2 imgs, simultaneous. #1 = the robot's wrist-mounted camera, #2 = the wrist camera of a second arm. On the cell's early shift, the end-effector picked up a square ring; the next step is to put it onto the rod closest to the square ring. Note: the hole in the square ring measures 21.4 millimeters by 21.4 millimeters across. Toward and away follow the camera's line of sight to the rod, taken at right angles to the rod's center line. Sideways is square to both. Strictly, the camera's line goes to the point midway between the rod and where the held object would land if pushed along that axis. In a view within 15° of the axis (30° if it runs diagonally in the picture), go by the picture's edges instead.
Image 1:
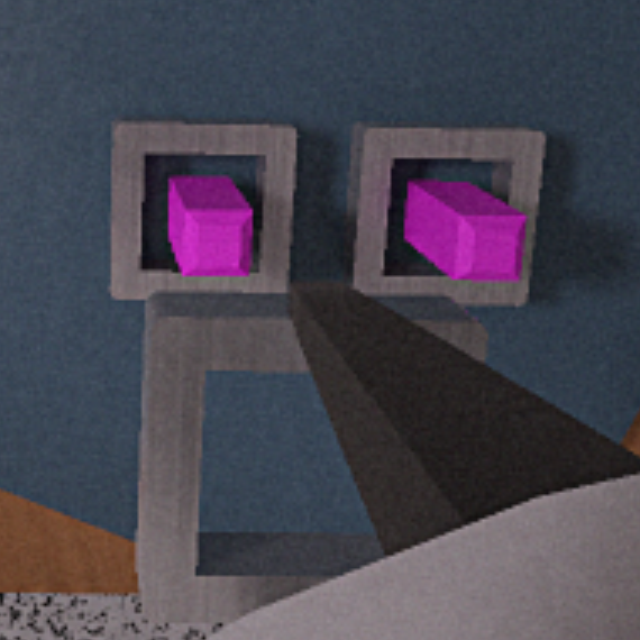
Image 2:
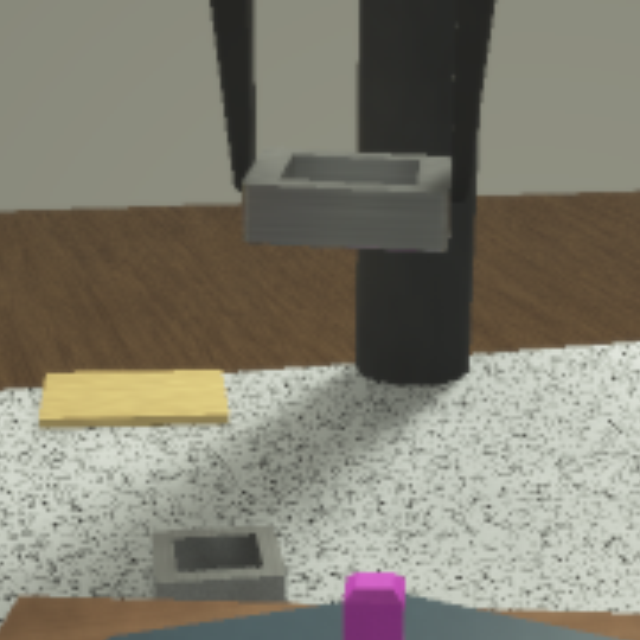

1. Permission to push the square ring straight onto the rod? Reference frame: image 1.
No. Shift the square ring 0.0042 m toward the viewer. Then slide it straight on.
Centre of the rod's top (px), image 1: (219, 246)
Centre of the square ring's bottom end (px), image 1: (292, 439)
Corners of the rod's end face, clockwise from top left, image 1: (198, 225), (241, 226), (239, 267), (196, 266)
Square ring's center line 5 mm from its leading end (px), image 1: (301, 458)
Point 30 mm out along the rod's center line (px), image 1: (247, 301)
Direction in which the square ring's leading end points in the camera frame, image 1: [-0.03, -0.23, 0.97]
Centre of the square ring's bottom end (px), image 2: (351, 225)
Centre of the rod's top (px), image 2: (374, 580)
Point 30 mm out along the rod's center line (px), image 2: (377, 423)
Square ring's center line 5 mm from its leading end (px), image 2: (352, 195)
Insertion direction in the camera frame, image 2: [-0.06, 0.92, 0.38]
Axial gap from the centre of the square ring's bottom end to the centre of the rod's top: 0.0642 m
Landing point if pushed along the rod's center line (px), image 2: (348, 579)
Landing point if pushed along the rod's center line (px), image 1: (217, 276)
